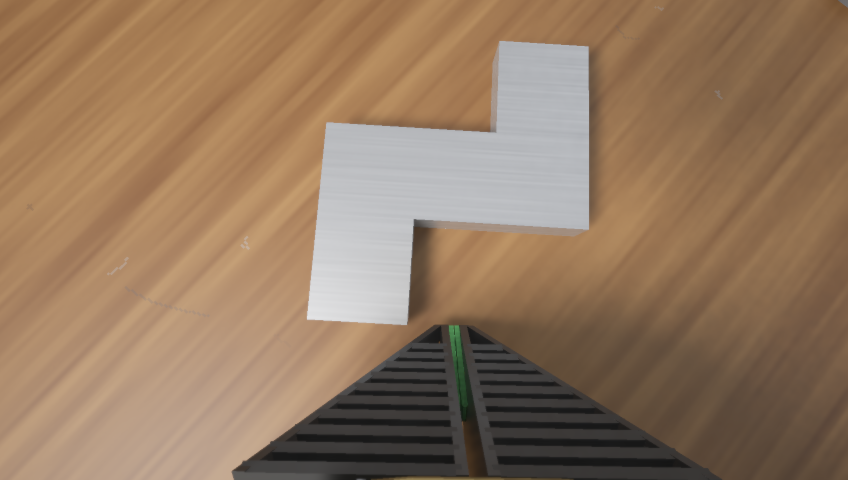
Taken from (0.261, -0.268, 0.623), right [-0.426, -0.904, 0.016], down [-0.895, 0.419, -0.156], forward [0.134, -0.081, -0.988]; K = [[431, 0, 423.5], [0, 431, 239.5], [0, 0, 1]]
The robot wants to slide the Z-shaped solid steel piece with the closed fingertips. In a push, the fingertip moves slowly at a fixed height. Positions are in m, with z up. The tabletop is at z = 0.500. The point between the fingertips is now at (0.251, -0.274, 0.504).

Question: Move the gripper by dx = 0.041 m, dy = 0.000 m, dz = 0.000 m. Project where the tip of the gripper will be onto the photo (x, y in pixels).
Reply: (391, 197)

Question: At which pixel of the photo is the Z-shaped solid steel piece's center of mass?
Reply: (454, 181)

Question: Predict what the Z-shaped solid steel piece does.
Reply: It slides, and turns clockwise by about 25° (seen from above).
